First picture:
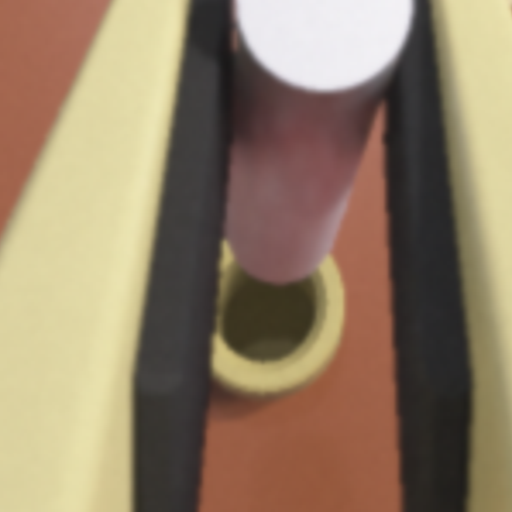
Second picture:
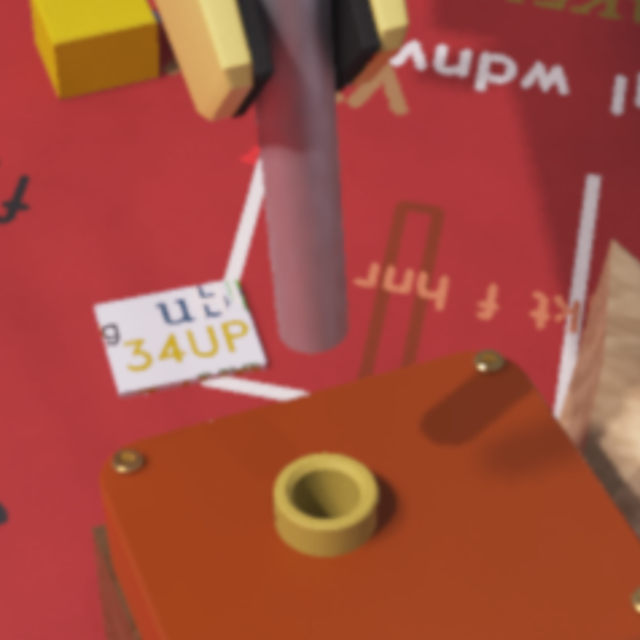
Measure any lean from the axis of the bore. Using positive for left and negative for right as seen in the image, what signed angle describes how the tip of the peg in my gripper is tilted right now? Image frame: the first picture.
4.0°
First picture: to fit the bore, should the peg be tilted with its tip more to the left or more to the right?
right
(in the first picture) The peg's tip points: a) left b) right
a
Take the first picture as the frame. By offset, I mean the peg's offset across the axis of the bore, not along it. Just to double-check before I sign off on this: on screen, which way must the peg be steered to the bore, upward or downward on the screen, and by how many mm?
Downward, 1.1 mm
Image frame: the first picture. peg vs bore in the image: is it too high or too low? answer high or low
high
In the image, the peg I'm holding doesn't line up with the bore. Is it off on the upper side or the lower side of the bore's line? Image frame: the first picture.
upper
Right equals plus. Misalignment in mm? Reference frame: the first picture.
2.5 mm
